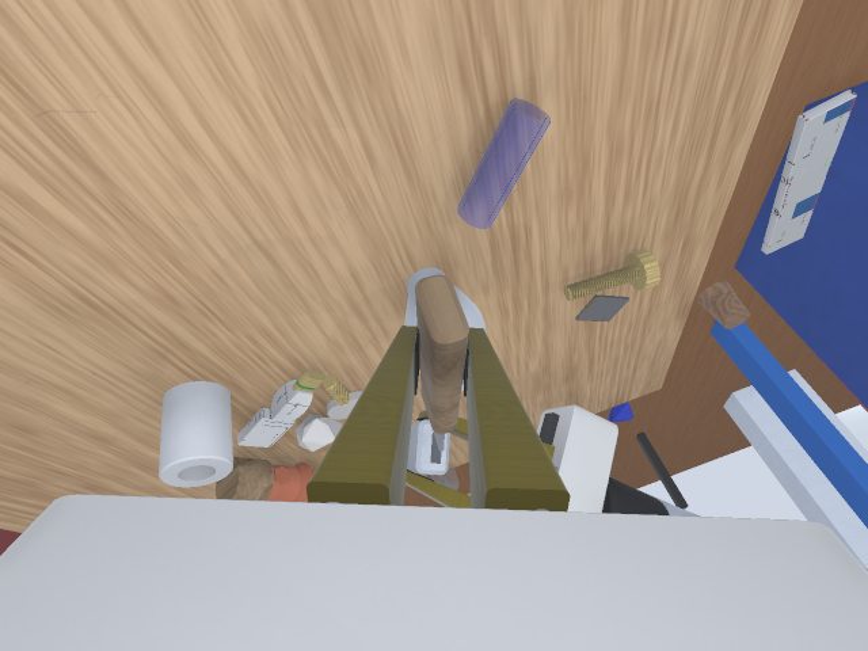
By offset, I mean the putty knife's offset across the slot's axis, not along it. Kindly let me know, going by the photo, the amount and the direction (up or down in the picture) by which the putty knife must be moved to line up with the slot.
Down, 2.0 mm
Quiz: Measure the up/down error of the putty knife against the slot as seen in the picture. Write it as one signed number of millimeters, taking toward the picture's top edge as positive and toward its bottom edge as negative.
+2.0 mm
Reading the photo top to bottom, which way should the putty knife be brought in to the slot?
Toward the bottom
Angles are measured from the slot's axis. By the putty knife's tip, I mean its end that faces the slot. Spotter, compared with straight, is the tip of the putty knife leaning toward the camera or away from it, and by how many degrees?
Away from the camera, 14°
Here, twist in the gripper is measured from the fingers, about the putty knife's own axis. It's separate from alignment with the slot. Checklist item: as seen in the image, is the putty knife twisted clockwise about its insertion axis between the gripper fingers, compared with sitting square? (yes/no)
No
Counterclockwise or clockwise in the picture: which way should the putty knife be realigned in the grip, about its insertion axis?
clockwise
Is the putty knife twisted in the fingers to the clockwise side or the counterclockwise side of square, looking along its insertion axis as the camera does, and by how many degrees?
the counterclockwise side, 19 degrees
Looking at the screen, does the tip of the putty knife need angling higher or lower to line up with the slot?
Higher
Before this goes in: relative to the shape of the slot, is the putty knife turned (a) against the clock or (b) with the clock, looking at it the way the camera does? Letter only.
a
